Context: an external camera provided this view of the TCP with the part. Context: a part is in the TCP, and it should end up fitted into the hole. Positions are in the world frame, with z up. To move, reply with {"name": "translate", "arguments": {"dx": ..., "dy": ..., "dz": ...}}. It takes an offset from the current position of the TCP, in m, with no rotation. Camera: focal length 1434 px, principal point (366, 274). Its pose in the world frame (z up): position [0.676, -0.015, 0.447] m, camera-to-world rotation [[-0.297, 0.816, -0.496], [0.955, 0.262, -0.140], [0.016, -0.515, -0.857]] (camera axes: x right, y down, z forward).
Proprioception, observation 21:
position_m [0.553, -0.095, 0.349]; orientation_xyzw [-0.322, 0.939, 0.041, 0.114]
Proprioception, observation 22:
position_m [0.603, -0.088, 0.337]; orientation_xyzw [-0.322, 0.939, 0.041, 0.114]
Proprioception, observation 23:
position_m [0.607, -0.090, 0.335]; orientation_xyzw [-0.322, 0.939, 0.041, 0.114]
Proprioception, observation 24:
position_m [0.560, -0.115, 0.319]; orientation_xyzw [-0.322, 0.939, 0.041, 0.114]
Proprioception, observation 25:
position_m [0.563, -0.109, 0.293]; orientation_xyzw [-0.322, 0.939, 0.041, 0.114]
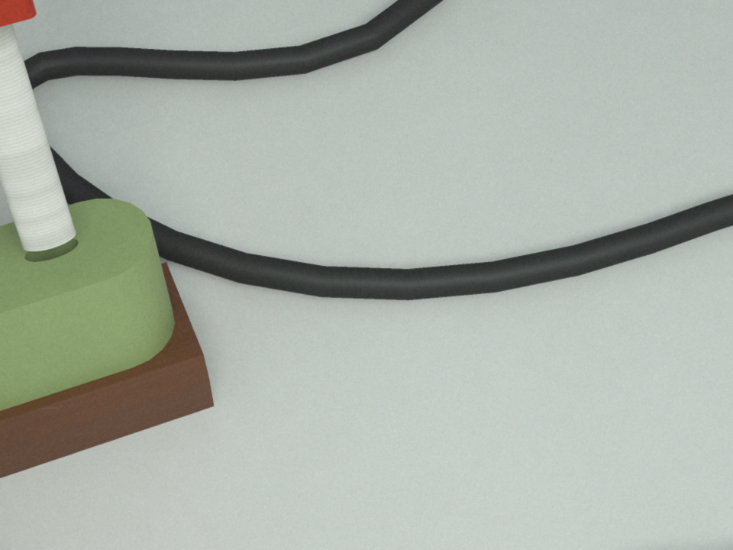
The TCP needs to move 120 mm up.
{"name": "translate", "arguments": {"dx": 0.000, "dy": 0.000, "dz": 0.120}}
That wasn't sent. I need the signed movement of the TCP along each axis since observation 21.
[0.010, -0.014, -0.056]
